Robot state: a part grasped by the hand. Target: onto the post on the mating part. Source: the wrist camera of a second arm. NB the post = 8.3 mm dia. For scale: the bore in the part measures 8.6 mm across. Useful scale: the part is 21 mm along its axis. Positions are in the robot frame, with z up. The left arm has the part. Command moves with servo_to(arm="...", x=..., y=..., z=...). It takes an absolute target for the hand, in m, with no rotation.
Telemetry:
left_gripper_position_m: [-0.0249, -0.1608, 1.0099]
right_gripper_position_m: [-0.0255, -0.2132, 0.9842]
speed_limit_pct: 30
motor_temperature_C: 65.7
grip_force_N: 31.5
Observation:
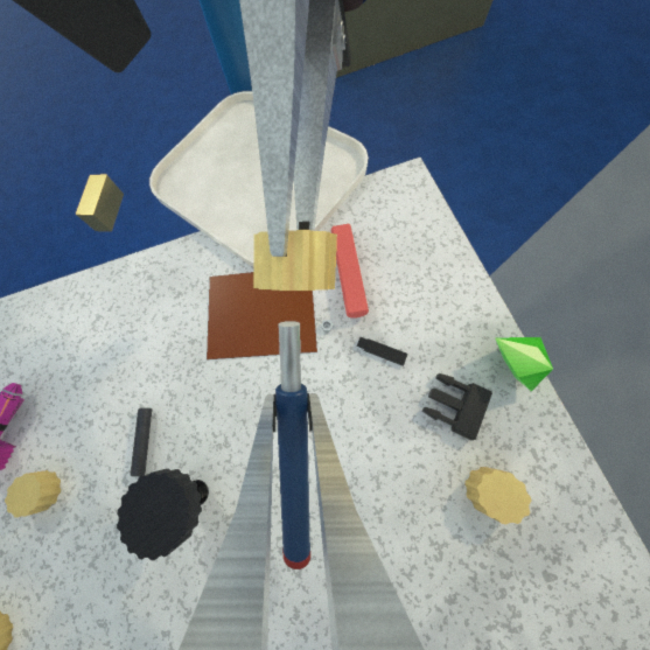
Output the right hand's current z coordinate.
0.9842 m

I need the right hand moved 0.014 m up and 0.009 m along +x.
servo_to(arm="right", x=-0.0165, y=-0.2132, z=0.9982)
